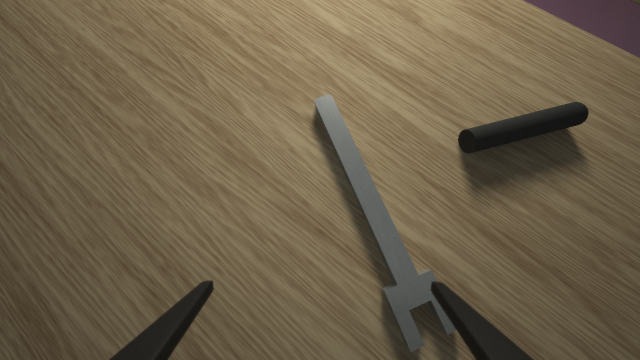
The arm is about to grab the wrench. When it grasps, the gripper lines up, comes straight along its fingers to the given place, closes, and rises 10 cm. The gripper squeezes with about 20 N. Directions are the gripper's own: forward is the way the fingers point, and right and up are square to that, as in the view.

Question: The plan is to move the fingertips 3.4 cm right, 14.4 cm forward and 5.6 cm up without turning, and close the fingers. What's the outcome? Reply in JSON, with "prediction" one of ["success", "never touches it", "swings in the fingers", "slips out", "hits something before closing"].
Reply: {"prediction": "never touches it"}

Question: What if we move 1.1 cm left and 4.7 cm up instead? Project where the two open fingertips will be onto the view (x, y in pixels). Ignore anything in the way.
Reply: (170, 175) and (413, 175)

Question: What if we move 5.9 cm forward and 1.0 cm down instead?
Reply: (254, 240) and (389, 240)
